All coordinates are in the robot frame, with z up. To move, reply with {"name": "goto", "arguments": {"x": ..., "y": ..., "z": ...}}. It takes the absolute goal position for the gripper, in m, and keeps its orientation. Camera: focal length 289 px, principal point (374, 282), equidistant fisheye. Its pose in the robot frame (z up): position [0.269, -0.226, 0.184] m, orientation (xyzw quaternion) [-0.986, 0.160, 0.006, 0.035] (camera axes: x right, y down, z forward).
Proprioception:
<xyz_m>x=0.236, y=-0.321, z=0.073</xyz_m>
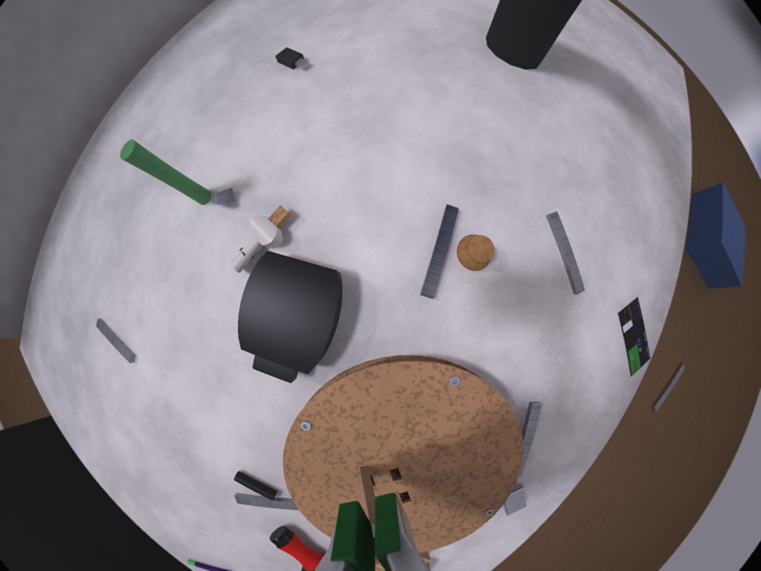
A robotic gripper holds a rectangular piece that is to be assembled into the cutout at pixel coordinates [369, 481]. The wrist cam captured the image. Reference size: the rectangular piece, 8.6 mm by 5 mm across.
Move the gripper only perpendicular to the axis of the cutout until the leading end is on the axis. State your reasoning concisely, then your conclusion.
Now at x=0.236, y=-0.321, z=0.073
Move by x=0.000, y=-0.009, z=0.000
x: 0.236 + 0.000 = 0.236
y: -0.321 - 0.009 = -0.330
z: 0.073 + 0.000 = 0.073
Answer: {"name": "goto", "arguments": {"x": 0.236, "y": -0.330, "z": 0.073}}
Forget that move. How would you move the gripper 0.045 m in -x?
{"name": "goto", "arguments": {"x": 0.191, "y": -0.321, "z": 0.073}}
